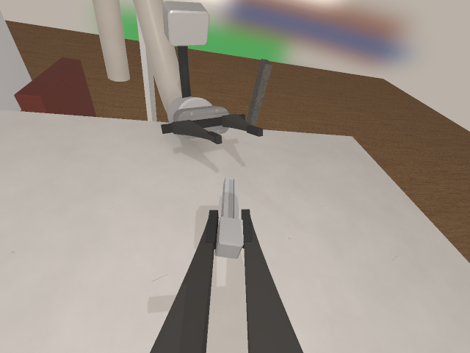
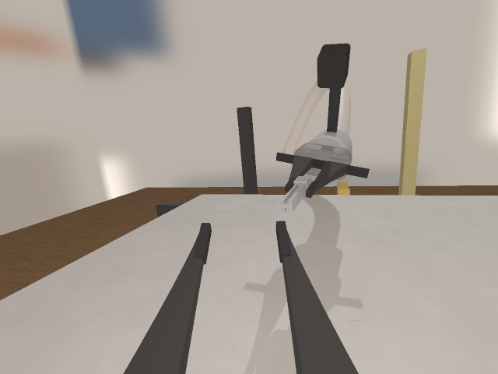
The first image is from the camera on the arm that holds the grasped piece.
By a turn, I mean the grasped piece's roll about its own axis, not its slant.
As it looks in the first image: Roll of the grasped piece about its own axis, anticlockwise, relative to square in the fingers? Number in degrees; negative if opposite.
-14.8
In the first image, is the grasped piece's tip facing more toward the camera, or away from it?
away
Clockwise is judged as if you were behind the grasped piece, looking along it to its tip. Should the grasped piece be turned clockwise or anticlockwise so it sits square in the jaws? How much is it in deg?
anticlockwise, 14.8°
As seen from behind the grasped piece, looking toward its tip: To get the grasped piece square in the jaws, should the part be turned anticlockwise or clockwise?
anticlockwise
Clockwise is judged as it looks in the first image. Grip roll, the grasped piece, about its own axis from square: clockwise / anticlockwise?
clockwise
